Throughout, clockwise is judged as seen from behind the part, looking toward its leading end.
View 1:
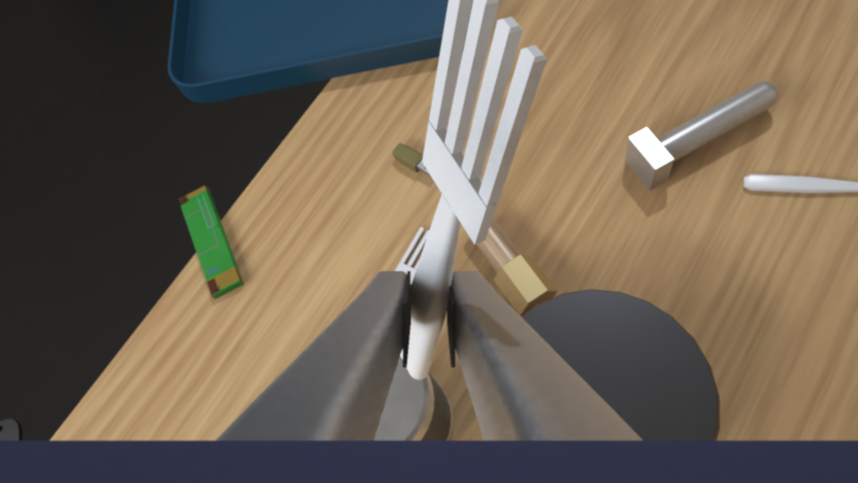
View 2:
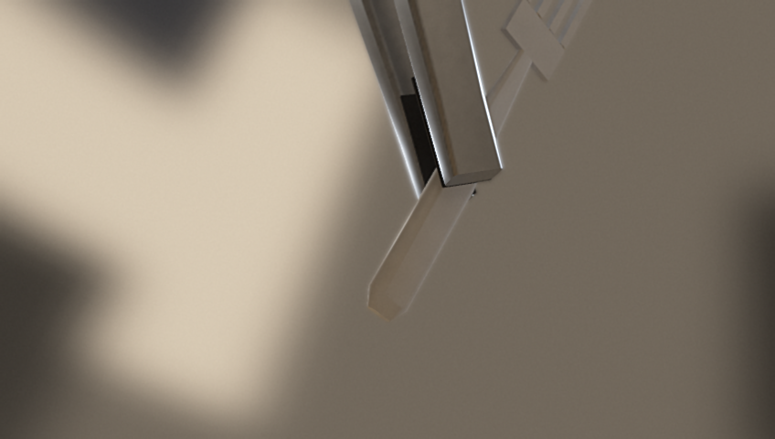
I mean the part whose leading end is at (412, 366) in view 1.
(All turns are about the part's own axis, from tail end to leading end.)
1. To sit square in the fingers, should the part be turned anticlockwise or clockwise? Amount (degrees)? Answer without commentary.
Clockwise, 28°

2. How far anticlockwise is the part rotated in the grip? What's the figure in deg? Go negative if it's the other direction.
28
